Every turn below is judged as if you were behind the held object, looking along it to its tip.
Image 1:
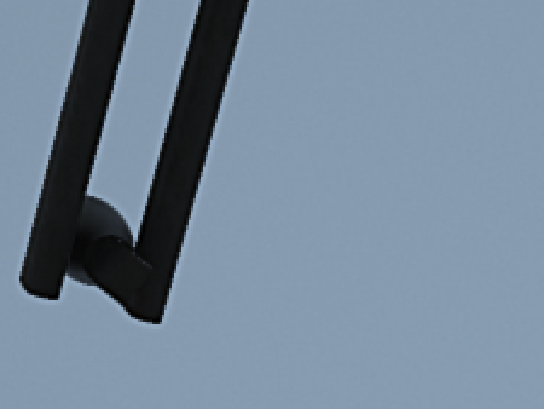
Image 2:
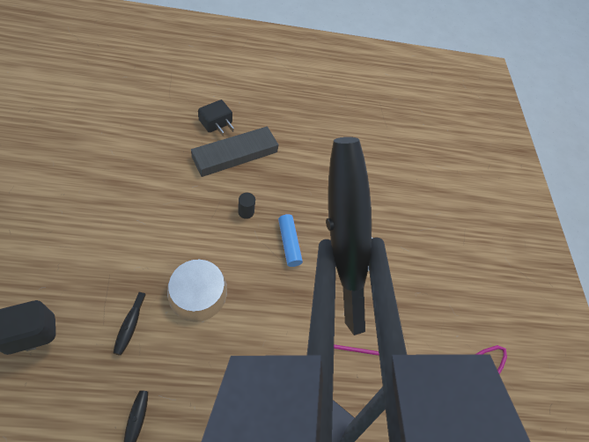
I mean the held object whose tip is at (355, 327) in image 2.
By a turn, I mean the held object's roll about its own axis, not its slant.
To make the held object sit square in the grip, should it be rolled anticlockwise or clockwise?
Clockwise

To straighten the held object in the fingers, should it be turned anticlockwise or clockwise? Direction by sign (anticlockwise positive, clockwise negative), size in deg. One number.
-24
